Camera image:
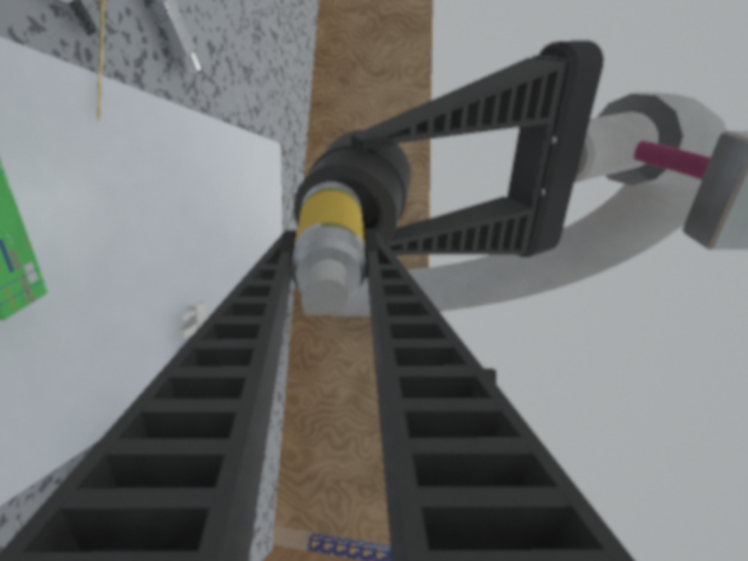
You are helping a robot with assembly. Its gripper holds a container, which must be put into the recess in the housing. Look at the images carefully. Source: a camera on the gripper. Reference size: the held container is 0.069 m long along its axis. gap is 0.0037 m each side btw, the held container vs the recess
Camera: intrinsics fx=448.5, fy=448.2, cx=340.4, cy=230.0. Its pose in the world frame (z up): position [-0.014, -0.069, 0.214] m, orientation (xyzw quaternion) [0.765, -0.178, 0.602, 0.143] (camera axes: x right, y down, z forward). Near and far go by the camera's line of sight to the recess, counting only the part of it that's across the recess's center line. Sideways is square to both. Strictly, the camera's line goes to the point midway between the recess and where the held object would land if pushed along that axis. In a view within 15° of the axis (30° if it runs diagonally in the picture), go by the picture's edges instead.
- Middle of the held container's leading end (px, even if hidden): [331, 207]
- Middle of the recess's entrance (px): [343, 215]
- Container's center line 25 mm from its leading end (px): [330, 232]
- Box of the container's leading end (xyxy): [307, 184, 355, 228]
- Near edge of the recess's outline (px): [359, 187]
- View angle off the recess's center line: 28°
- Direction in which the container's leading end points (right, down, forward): [0.00, -0.46, 0.89]
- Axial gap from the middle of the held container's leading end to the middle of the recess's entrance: 10 mm
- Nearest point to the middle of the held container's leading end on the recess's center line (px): [339, 223]
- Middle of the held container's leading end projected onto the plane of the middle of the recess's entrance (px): [336, 199]
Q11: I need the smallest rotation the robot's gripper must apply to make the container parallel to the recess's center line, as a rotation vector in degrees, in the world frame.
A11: [0, -13, -1]
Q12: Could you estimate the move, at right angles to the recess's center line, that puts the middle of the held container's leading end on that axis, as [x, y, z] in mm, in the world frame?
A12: [0.0, -8.3, 2.9]
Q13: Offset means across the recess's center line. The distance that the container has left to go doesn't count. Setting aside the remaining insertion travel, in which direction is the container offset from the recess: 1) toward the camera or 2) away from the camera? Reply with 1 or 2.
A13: 1
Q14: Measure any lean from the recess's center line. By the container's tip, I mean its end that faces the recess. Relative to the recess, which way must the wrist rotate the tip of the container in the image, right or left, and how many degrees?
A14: Right, 12 degrees
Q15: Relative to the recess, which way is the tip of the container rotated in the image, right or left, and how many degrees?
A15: Left, 12 degrees
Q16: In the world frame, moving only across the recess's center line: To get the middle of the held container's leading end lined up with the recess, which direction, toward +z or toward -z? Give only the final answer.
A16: +z
